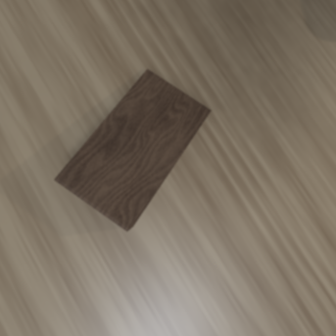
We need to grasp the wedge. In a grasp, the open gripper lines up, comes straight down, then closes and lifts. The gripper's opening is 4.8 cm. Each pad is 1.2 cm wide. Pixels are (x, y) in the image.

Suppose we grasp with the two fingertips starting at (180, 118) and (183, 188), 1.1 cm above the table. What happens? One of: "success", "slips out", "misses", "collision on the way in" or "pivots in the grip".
slips out
